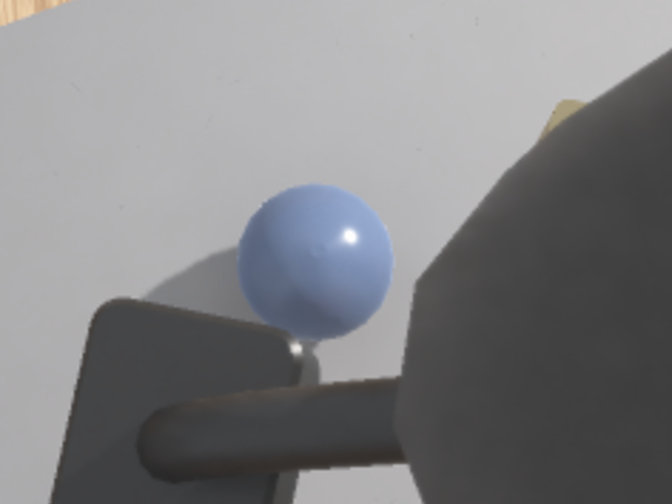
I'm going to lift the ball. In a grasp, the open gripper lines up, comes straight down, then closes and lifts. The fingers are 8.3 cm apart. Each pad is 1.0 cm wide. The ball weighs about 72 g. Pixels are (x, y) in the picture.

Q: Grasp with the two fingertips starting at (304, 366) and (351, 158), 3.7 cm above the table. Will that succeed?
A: Yes.
